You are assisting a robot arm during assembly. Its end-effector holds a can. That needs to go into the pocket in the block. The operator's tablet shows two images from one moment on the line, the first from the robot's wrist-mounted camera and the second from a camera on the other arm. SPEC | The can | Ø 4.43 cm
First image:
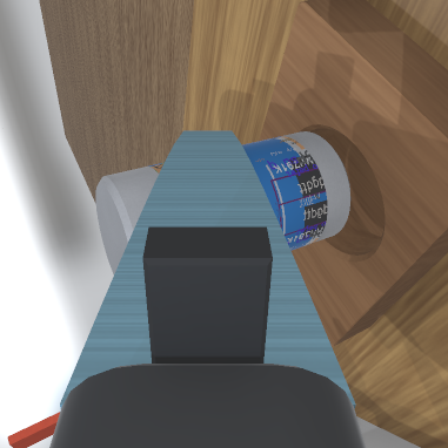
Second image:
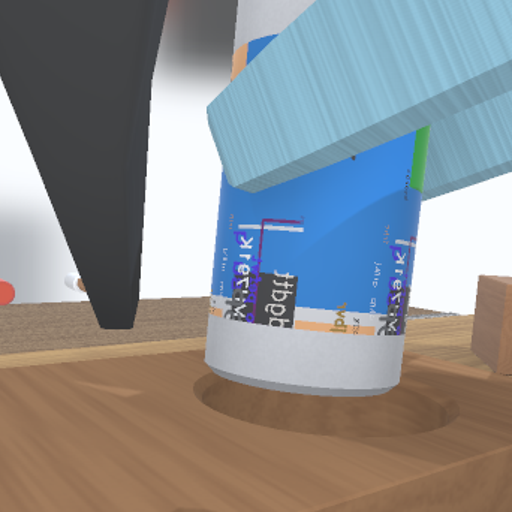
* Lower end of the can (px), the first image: (315, 183)
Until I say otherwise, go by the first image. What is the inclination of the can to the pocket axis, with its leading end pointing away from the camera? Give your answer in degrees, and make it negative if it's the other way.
3.4
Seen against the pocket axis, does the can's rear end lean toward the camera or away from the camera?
Toward
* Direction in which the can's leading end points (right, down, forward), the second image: [-0.10, 0.99, 0.08]
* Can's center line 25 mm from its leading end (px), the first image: (264, 198)
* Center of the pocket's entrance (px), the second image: (323, 392)
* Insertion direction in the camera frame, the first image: [0.88, -0.30, 0.36]
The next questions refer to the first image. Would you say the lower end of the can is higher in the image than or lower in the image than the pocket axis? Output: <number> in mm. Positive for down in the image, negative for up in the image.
-6.0
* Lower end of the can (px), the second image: (299, 376)
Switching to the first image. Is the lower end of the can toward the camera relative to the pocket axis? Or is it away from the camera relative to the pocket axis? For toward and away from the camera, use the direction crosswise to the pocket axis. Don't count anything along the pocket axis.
Away
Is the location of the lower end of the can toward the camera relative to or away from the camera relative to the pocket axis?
Away
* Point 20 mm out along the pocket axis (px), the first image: (289, 210)
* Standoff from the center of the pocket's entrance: 1.9 mm
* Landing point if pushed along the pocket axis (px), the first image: (319, 182)
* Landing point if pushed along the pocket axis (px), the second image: (299, 385)
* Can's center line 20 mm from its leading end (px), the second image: (309, 290)
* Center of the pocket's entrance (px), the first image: (330, 194)
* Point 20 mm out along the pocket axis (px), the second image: (330, 302)
